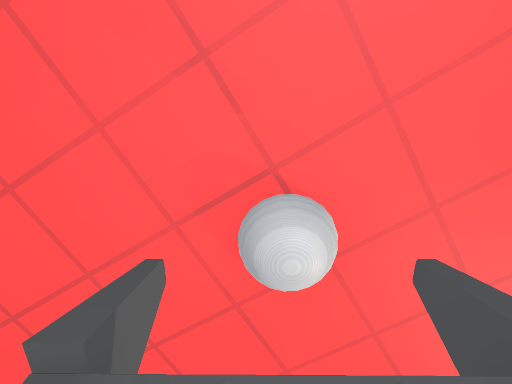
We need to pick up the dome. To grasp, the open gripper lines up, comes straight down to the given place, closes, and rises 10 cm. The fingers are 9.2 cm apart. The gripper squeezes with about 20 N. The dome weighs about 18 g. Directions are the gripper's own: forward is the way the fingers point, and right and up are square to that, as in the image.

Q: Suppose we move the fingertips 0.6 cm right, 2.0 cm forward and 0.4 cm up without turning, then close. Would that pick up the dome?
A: No.
